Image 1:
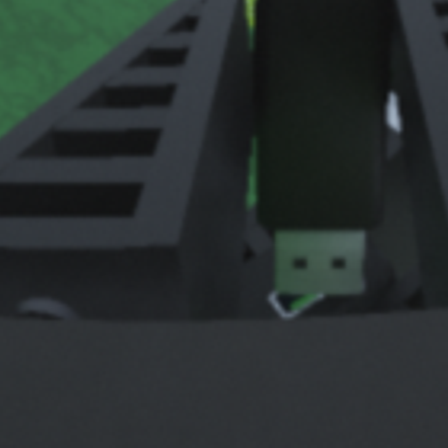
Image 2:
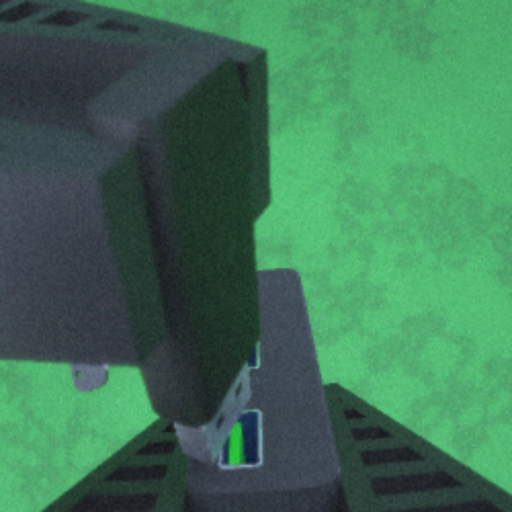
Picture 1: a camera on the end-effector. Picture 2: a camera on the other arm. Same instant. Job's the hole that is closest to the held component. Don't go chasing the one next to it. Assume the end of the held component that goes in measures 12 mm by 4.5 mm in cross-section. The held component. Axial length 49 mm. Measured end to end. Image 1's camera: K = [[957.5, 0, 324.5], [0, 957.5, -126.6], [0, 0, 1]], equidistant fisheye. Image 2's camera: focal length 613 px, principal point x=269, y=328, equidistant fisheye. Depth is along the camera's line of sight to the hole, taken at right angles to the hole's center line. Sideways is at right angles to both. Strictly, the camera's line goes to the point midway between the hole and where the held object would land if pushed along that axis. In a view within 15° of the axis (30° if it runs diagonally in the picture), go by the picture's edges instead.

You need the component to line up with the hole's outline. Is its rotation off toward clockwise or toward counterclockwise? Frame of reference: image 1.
It's off toward clockwise.
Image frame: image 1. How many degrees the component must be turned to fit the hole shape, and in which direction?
26.3° counterclockwise
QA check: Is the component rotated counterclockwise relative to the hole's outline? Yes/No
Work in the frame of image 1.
No
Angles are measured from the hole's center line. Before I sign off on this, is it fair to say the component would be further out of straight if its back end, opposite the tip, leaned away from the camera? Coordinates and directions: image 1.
Yes
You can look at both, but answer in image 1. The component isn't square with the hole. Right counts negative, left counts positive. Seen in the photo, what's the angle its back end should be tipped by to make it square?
22.9°
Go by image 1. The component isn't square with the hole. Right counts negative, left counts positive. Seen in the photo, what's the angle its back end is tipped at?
-22.9°
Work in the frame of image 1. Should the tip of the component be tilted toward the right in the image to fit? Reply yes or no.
yes
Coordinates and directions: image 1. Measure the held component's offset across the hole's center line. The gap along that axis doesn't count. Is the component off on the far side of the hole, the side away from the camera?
No
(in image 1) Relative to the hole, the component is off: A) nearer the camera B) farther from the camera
A
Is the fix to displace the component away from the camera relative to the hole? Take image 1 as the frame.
Yes
